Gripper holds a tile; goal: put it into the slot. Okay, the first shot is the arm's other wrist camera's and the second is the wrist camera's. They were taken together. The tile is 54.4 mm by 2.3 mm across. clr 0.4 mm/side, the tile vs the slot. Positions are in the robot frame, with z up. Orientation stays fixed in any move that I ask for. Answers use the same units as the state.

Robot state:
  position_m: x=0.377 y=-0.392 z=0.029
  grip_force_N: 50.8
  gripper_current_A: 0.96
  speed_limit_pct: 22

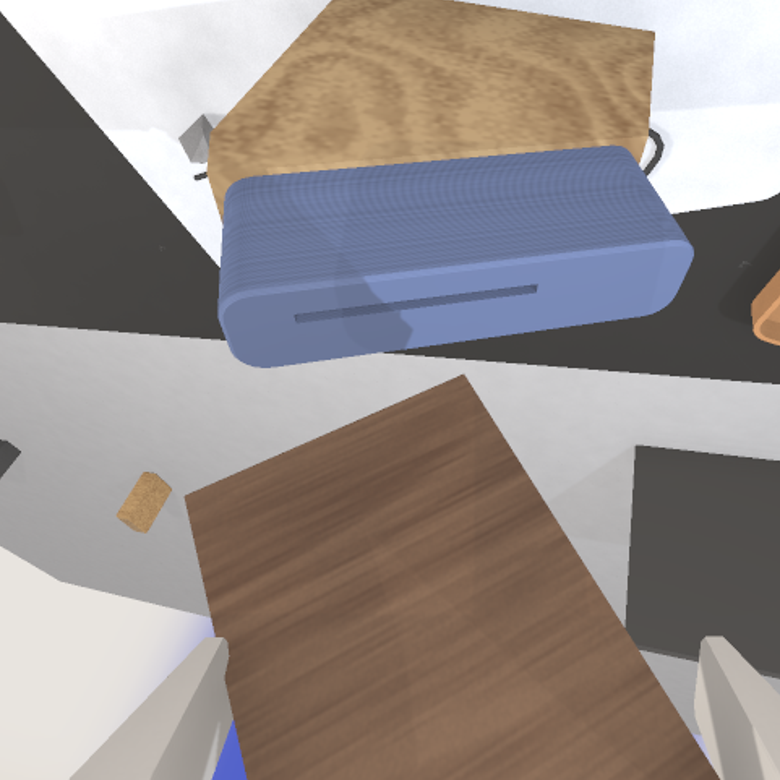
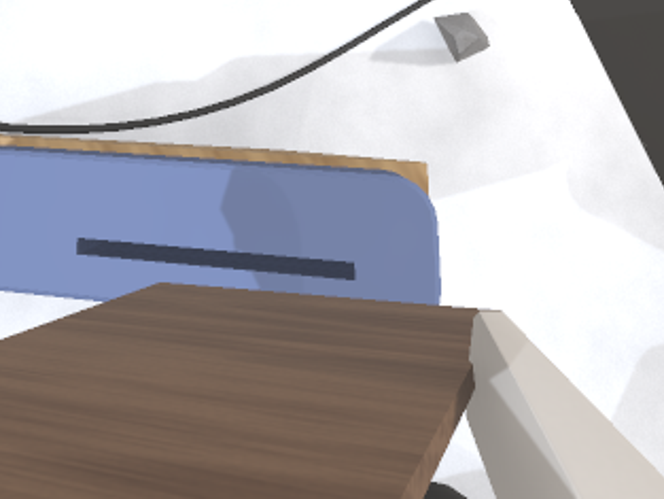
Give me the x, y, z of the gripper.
x=0.377 y=-0.392 z=0.029
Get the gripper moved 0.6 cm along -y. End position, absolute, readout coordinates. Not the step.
x=0.377 y=-0.398 z=0.029
